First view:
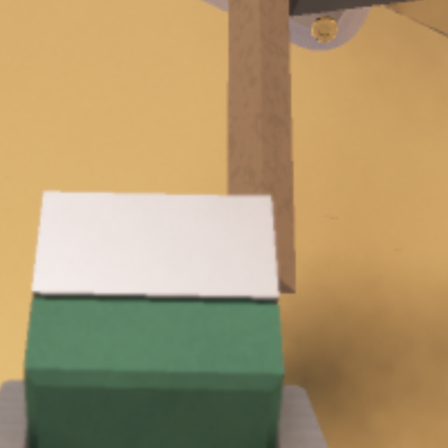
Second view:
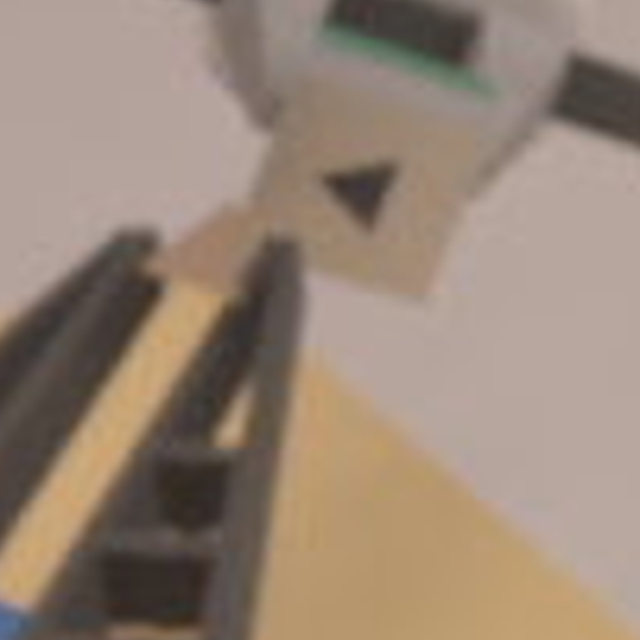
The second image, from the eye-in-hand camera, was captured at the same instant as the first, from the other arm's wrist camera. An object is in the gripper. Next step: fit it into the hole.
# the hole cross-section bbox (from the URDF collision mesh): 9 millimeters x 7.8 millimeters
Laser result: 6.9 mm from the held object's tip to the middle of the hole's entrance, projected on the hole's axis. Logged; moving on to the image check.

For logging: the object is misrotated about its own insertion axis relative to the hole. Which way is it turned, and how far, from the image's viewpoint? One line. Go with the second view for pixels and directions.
counterclockwise 27.1 degrees
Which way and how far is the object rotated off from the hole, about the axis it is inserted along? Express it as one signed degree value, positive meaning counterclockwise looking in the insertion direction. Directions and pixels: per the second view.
+27.1°
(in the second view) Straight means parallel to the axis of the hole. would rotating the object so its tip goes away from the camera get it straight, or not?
no
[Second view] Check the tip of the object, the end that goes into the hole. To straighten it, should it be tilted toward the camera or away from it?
Toward the camera
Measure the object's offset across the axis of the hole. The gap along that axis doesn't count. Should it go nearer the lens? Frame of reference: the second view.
Yes
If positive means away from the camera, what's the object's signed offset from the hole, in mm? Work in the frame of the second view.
+6.7 mm
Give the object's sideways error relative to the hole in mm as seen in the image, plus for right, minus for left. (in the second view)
-11.7 mm
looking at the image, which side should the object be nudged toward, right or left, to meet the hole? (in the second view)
right
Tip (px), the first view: [262, 283]
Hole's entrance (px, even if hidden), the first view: [155, 272]
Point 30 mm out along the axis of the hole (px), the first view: [159, 97]
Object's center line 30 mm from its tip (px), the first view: [259, 57]
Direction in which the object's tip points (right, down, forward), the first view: [-0.03, 0.86, -0.50]
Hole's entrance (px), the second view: [362, 190]
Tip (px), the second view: [221, 244]
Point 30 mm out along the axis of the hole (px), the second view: [339, 291]
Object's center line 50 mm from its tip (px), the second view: [205, 254]
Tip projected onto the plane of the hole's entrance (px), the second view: [230, 222]
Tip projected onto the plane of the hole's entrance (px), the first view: [265, 328]
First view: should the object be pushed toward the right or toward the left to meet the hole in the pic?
toward the left
